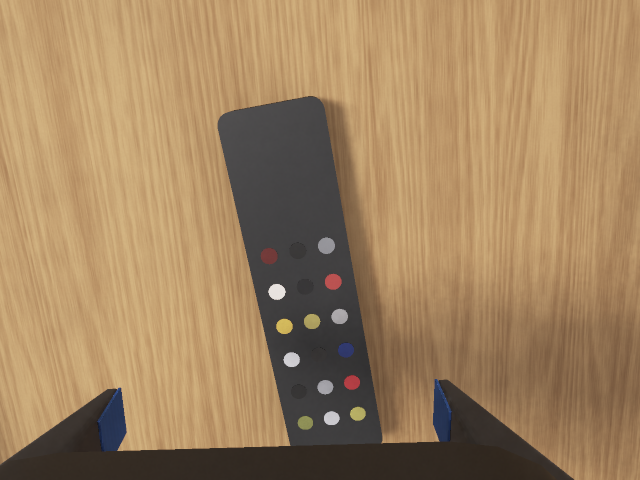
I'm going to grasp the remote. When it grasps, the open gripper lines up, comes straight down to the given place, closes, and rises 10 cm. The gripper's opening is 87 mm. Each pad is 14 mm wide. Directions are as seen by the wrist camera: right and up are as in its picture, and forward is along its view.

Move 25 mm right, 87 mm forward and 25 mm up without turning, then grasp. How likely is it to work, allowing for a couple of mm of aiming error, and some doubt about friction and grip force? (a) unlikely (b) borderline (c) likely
b
